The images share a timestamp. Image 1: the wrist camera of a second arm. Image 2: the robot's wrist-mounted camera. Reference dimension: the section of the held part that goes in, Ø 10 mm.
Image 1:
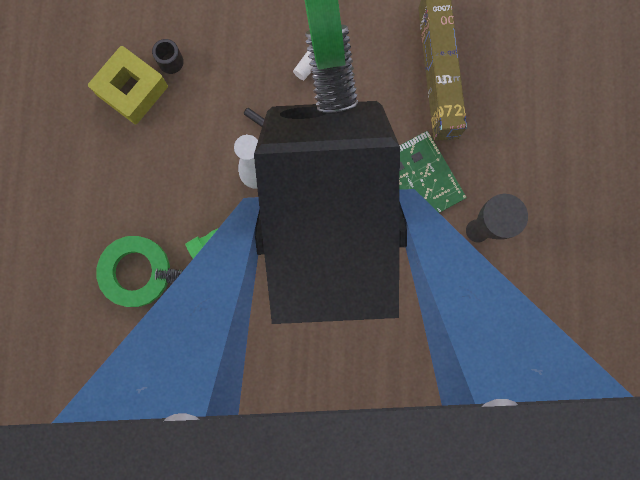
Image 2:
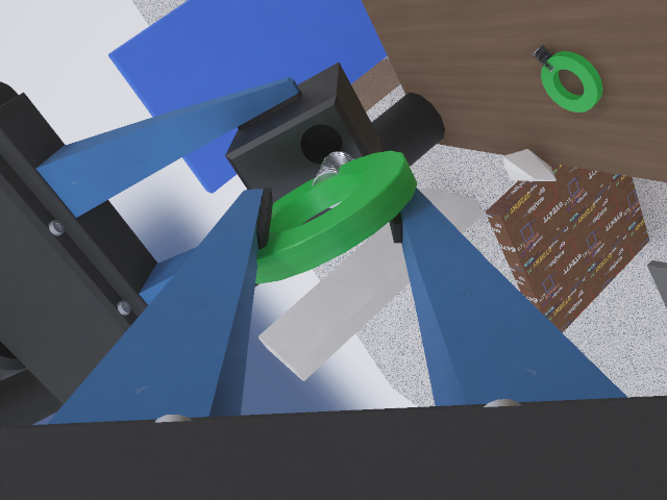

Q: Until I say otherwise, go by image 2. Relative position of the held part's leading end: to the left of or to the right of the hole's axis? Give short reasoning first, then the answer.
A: Tip at (340, 167), hole at (321, 144)
Gap along the axis ≈ 0.7 mm
Pushed straight in, it lands at (340, 167)
Its miss has a component of 20.3 px to the right
Scale that way ≈ 3.72 px/mm
Offset = 20.3 / 3.72 = 5.5 mm
So: Right
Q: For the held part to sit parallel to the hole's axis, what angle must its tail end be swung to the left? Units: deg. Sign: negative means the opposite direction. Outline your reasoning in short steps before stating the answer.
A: Tip at (340, 167)
50 mm back along its center line: (306, 247)
If it were straight, that would be at (335, 259)
The difference has a component of 30.1 px to the left
At about 5.01 px/mm, that's 30.1 / 5.01 = 6.0 mm
Its tail end leans asin(6.0 / 50) = 7° that way, so its tip points to the right
So: -7
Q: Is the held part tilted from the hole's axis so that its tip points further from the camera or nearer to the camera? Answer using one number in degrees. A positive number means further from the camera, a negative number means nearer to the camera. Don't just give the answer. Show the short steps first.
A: Tip at (340, 167)
50 mm back along its center line: (306, 247)
If it were straight, that would be at (335, 259)
The difference has a component of 9.1 px nearer to the camera
At about 4.36 px/mm, that's 9.1 / 4.36 = 2.1 mm
Its tail end leans asin(2.1 / 50) = 2° that way, so its tip points further from the camera
So: 2
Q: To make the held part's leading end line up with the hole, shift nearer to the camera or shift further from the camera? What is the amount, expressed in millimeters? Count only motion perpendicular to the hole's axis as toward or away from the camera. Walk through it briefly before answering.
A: Image 2: tip at (340, 167), hole at (321, 144)
Image 1: tip at (337, 106), hole at (303, 112)
Let g be the gap along the axis, d the offset away from image 2's camera, and s the offset to the right in image 2
s ≈ 5.5 mm
In image 2 it looks 5.5 mm out along the axis: 0.33 g + 0.94 d - 0.05 s = 5.5
In image 1 it looks 0.9 mm out along the axis: 0.97 g - 0.14 d + 0.19 s = 0.9
Solving: g = 0.7 mm, d = 5.9 mm
So: Nearer, 5.9 mm
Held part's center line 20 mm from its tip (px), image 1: (324, 17)
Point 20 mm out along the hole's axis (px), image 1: (297, 21)
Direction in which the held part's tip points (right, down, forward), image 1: [0.15, 0.85, 0.50]
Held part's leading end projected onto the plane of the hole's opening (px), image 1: (337, 109)
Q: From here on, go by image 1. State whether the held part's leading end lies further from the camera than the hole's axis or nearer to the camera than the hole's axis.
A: Further
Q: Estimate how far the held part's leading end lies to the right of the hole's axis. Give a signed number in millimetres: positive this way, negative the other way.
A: 7.9
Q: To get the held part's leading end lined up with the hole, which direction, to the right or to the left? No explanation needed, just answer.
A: Left
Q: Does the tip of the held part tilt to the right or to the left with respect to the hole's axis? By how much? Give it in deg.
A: Right, 6 degrees
